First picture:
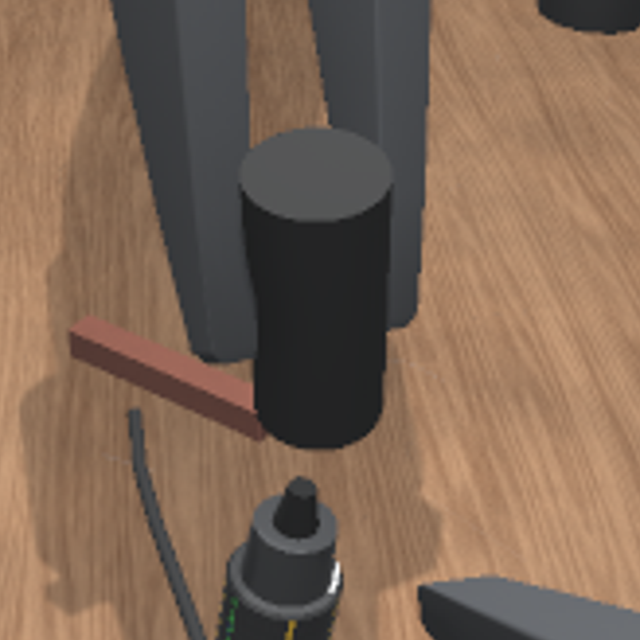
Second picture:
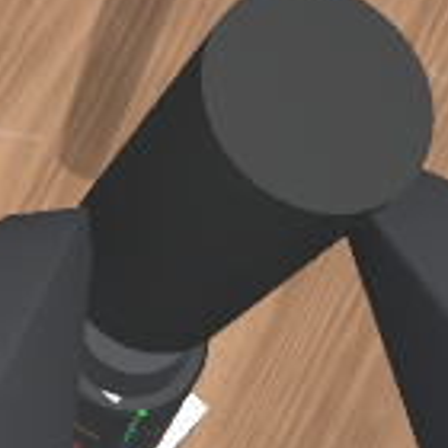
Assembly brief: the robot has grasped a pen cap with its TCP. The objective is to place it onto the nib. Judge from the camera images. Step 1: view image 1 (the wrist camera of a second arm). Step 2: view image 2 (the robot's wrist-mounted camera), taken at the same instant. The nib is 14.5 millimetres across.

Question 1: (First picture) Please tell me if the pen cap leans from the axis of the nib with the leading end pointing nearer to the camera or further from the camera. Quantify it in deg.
10° further
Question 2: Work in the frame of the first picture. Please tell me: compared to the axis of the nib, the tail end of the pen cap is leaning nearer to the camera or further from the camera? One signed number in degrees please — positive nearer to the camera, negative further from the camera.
10
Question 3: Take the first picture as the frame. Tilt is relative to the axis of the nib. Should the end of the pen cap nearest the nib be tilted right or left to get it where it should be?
left
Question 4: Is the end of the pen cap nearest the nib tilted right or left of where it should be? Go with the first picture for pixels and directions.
right
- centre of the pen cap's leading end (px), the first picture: (319, 403)
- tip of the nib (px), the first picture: (302, 486)
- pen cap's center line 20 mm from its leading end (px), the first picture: (317, 300)
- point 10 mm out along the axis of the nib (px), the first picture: (312, 435)
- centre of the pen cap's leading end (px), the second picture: (154, 262)
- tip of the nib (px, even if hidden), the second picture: (142, 300)
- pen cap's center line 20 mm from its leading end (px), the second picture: (223, 192)
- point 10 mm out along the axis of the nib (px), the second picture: (150, 276)
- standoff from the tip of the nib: 16 mm
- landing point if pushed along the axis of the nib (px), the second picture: (141, 301)
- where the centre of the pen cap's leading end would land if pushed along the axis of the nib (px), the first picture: (302, 486)
